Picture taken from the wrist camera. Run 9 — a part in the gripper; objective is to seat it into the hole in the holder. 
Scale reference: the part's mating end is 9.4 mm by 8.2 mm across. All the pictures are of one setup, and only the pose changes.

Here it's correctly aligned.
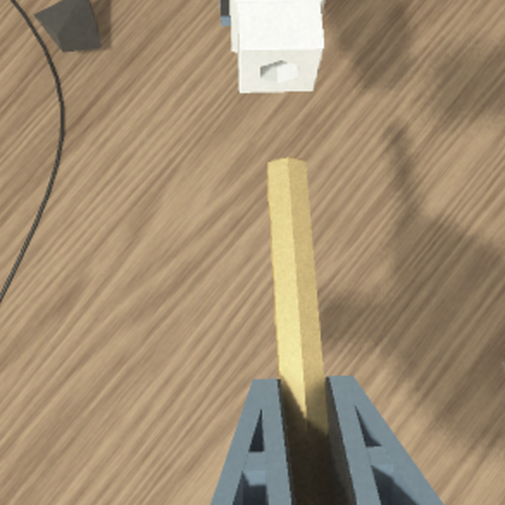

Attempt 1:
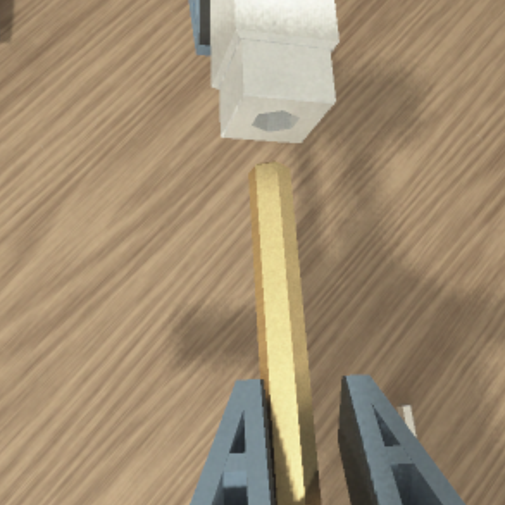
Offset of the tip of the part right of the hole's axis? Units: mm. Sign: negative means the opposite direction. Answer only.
-2
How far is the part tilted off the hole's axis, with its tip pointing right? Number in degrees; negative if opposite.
-1
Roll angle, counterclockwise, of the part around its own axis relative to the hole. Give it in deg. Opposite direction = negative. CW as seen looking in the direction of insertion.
-4
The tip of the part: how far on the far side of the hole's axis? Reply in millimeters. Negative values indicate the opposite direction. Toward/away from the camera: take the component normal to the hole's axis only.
13
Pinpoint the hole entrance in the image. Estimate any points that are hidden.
(275, 121)
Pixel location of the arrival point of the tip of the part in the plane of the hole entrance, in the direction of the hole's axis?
(267, 147)
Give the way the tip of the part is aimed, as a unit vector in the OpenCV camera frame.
[-0.05, -0.89, 0.46]

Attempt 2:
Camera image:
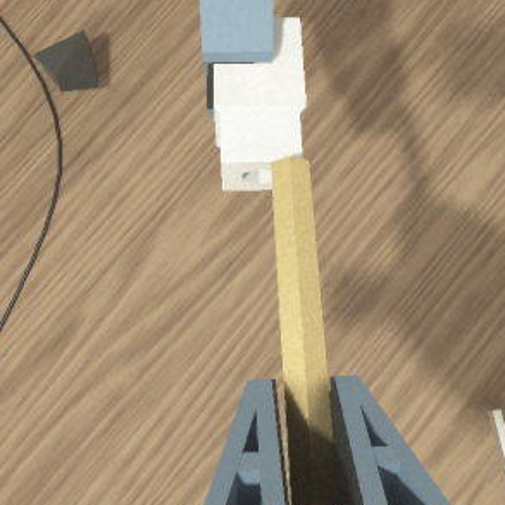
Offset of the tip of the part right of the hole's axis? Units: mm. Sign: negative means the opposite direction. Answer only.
7
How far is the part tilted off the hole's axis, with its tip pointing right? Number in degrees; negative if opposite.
-1
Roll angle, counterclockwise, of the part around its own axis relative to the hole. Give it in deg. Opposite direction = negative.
6
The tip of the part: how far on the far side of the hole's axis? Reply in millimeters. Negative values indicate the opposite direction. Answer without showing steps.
-14
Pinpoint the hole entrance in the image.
(260, 176)
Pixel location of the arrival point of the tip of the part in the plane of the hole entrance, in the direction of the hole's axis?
(289, 152)
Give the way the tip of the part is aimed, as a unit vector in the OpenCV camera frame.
[-0.04, -0.91, 0.40]

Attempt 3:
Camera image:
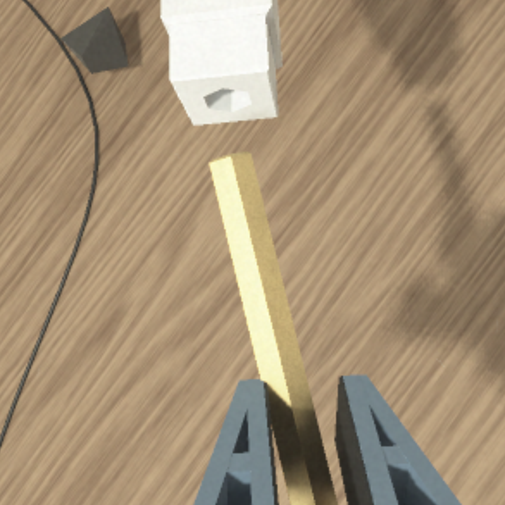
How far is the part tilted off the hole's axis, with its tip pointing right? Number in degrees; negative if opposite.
-12
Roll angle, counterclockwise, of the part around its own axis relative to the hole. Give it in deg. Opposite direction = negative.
-9
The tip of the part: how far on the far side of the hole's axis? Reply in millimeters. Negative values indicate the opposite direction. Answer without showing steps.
2
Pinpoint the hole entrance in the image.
(227, 100)
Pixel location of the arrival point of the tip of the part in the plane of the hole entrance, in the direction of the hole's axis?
(227, 106)
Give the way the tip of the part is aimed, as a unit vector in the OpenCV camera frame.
[-0.24, -0.96, 0.13]

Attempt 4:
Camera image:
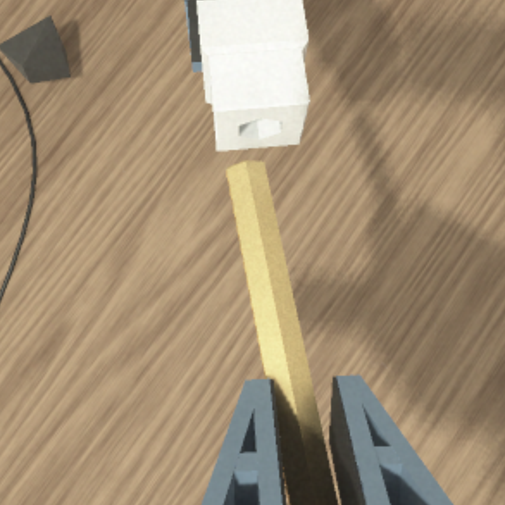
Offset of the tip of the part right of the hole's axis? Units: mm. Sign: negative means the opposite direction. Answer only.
-4
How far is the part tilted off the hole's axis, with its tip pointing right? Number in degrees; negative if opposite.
-5
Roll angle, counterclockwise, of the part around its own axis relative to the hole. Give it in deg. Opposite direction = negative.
0
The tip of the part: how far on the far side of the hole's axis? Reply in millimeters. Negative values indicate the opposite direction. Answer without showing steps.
9
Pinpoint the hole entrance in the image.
(260, 129)
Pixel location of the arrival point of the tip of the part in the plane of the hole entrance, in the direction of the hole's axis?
(242, 148)
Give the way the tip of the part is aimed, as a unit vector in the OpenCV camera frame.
[-0.19, -0.90, 0.39]

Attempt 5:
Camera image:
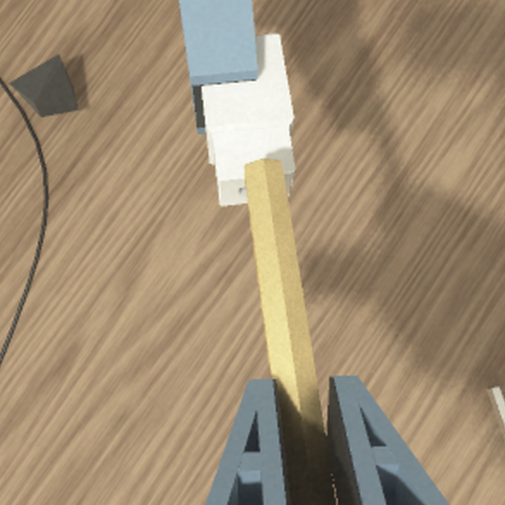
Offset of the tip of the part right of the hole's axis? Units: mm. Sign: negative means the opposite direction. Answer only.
2
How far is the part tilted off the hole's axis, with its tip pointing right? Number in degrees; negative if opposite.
0
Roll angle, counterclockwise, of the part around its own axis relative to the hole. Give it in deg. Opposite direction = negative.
0
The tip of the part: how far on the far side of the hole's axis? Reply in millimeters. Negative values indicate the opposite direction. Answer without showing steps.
-21
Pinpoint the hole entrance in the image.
(255, 190)
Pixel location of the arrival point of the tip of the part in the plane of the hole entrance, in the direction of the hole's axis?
(261, 157)
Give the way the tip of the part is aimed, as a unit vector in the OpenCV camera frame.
[-0.12, -0.91, 0.40]

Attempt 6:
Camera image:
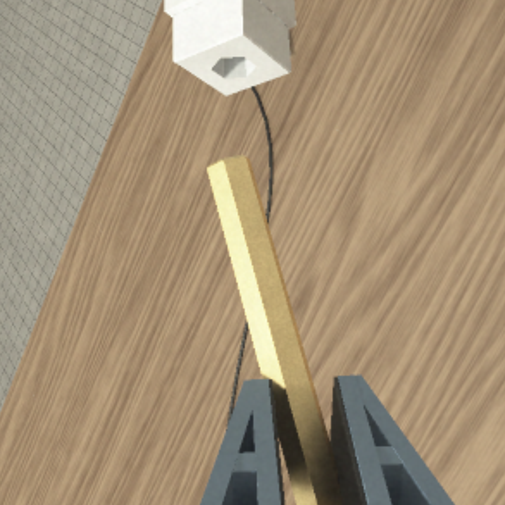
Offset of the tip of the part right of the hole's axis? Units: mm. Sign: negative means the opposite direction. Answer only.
-2
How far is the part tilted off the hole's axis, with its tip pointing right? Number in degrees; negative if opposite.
-13
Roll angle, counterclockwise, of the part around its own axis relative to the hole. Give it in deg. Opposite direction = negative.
-20
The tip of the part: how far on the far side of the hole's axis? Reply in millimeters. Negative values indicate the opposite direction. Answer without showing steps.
-3
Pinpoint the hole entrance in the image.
(233, 67)
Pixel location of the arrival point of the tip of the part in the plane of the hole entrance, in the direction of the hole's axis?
(225, 60)
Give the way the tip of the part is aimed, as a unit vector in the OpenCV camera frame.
[-0.27, -0.94, 0.22]

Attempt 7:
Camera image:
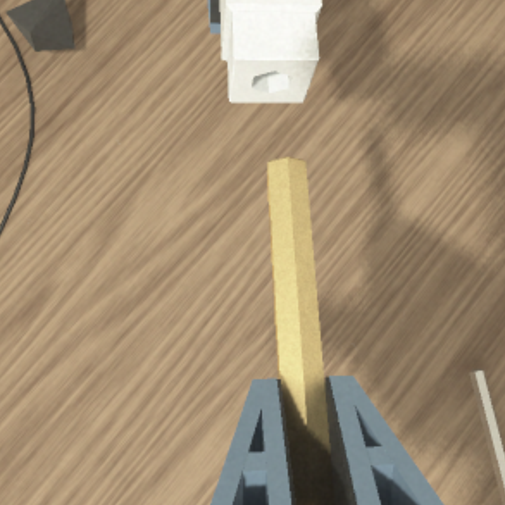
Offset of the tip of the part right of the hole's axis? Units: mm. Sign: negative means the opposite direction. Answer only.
2
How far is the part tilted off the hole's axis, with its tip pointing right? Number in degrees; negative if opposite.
0
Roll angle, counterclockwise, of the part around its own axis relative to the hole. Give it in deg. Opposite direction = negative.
4
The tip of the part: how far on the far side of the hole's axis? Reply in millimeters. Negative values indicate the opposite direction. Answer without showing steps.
1
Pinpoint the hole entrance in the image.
(271, 82)
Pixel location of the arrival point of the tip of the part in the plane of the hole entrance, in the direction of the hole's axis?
(280, 83)
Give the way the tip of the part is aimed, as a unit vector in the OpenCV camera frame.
[-0.04, -0.91, 0.40]
